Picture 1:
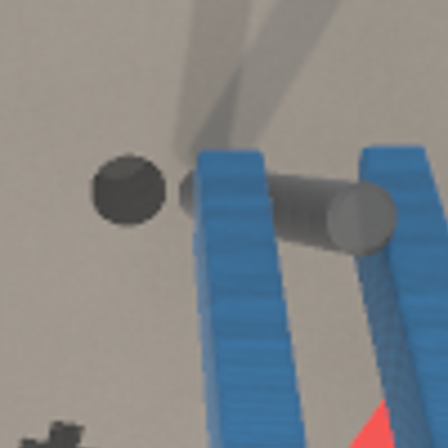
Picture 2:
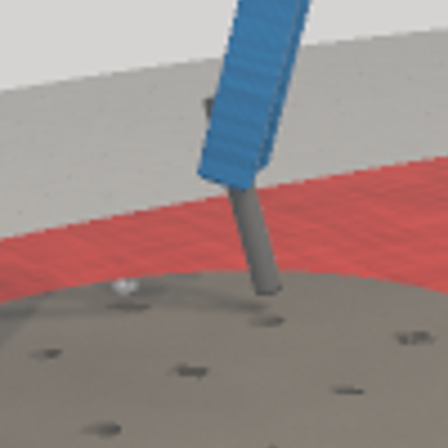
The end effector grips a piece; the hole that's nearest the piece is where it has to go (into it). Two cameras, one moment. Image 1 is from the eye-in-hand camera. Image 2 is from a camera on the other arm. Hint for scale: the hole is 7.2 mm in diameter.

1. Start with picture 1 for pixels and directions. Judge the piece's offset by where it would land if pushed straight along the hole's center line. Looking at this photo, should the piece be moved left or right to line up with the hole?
It should be moved left.

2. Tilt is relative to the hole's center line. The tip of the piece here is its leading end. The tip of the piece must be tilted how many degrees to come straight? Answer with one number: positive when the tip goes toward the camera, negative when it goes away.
+12°

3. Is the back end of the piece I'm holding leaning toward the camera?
Yes.

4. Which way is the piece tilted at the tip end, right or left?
Left
